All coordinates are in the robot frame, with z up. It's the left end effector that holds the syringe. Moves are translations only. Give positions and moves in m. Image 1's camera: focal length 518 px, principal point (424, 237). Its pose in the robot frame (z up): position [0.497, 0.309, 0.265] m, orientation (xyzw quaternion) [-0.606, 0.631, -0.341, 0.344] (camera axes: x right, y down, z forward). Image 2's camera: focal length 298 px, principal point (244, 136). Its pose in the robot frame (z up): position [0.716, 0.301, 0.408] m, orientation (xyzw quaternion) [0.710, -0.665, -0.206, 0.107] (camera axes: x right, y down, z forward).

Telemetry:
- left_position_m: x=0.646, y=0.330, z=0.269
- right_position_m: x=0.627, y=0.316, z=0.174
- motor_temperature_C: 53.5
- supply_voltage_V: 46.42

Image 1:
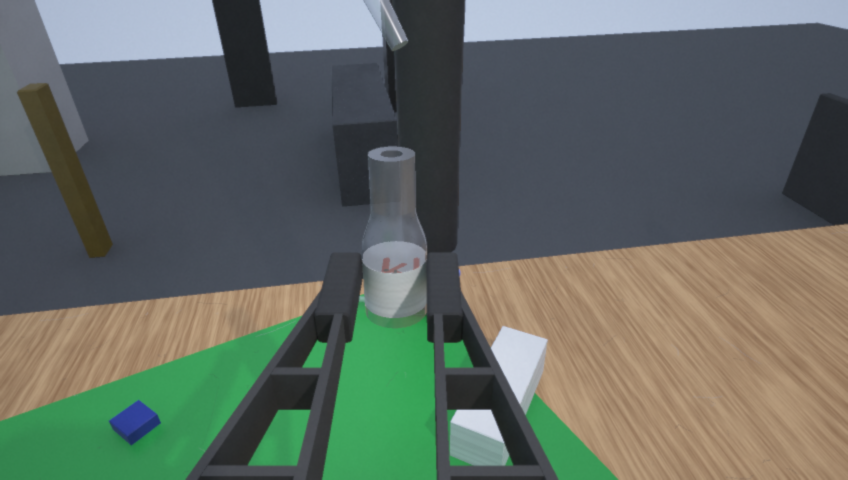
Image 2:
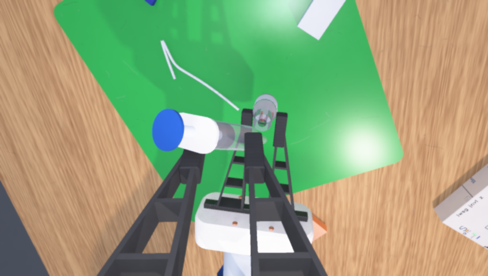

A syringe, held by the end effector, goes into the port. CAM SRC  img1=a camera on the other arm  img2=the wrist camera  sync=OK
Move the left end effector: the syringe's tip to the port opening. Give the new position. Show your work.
Now at x=0.646, y=0.330, z=0.269
Move by x=0.000, y=0.004, z=-0.029
x: 0.646 + 0.000 = 0.646
y: 0.330 + 0.004 = 0.334
z: 0.269 - 0.029 = 0.240
Answer: x=0.646, y=0.334, z=0.240
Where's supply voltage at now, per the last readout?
46.42 V
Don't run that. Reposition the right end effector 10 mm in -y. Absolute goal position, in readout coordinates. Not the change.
x=0.627, y=0.306, z=0.174
